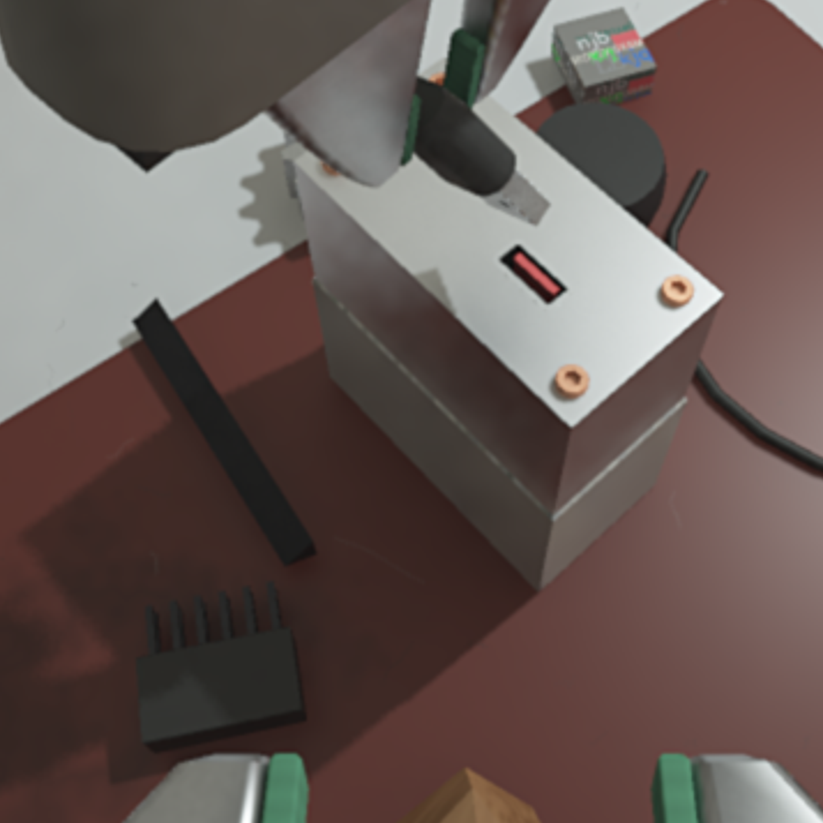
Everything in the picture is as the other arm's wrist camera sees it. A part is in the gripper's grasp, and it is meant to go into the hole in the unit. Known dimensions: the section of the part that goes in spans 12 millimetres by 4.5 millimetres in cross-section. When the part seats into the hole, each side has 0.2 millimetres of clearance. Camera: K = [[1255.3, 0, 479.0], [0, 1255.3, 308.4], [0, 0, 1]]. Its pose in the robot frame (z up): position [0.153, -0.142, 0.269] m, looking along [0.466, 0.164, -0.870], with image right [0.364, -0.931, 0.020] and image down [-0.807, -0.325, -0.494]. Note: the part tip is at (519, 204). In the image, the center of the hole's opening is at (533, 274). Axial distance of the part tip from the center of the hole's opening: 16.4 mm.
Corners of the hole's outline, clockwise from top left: (497, 259), (518, 243), (569, 289), (548, 306)
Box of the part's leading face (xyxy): [487, 182, 552, 227]
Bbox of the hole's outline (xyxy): [497, 243, 569, 306]
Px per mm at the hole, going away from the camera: 5.0
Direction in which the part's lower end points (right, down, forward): [0.54, 0.42, 0.73]
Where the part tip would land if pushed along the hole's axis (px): (515, 259)

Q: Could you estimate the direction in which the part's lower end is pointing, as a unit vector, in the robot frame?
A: [0.19, -0.52, -0.83]

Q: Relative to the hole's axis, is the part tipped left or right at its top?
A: Left

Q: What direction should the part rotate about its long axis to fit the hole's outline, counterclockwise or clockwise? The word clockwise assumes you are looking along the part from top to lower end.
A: Clockwise

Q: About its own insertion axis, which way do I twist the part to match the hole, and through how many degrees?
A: Clockwise, through 7 degrees.

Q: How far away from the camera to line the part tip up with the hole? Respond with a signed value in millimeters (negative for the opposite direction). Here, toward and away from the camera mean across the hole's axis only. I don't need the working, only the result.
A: -2.6

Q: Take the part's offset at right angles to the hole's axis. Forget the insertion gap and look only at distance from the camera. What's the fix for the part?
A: Move it toward the camera.

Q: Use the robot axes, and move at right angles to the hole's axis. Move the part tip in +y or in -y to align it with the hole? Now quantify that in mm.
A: -y, 3.9 mm

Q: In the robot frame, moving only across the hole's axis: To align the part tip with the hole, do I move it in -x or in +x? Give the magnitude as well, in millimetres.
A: -x, 1.7 mm

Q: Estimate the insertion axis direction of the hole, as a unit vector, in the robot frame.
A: [0.00, 0.00, -1.00]
